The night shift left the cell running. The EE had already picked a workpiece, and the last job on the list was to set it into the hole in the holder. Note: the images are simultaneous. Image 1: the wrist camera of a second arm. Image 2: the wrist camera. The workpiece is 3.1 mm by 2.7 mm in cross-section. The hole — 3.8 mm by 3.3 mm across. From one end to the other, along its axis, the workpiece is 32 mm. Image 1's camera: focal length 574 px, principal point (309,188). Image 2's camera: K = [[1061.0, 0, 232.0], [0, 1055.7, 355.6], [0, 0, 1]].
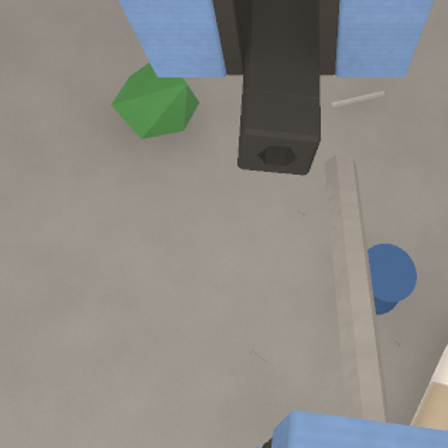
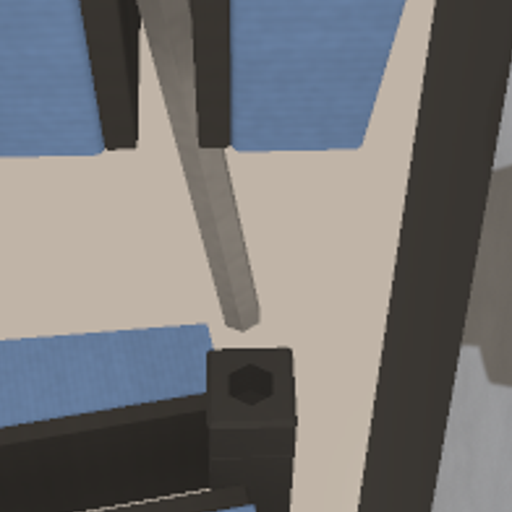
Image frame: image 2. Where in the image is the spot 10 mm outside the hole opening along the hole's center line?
(251,303)
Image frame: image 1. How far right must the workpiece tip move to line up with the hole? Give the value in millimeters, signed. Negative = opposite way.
-5.9
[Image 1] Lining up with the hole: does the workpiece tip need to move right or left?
left
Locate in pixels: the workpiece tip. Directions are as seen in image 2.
(243,317)
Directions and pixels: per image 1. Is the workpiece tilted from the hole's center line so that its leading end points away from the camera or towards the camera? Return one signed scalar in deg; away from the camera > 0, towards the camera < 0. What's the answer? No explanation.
+8
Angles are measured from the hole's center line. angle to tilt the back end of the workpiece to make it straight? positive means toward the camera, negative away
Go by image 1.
-8°
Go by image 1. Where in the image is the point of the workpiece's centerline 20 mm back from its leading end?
(362,369)
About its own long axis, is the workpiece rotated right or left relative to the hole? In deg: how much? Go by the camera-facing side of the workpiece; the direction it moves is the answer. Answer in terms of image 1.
0°
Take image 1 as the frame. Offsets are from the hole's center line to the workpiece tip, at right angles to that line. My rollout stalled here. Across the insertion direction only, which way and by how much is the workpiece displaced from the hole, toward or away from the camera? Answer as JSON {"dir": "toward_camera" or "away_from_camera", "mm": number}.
{"dir": "away_from_camera", "mm": 0.8}
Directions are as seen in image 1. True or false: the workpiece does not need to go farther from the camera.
True
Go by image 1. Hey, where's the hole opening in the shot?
(277,156)
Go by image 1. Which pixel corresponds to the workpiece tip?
(340,163)
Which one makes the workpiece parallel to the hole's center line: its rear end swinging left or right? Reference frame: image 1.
left
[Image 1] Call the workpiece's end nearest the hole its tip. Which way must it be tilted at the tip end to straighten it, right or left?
right
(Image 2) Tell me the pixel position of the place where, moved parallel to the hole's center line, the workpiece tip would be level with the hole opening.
(243,320)
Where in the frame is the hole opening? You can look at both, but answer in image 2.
(250,384)
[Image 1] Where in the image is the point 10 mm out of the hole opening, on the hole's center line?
(275,254)
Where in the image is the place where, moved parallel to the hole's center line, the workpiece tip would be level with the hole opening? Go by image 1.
(340,160)
